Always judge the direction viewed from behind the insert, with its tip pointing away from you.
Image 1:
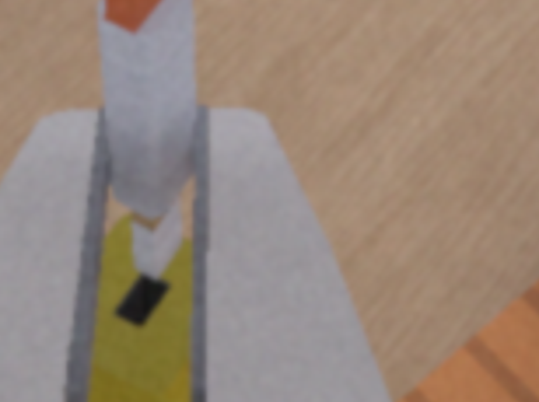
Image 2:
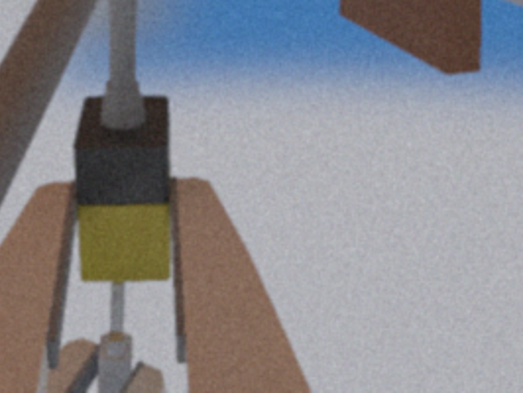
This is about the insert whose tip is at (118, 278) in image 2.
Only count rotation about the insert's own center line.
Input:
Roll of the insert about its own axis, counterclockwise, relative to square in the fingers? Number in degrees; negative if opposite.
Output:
-31
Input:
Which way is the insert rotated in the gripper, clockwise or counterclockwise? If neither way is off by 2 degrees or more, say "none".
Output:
clockwise
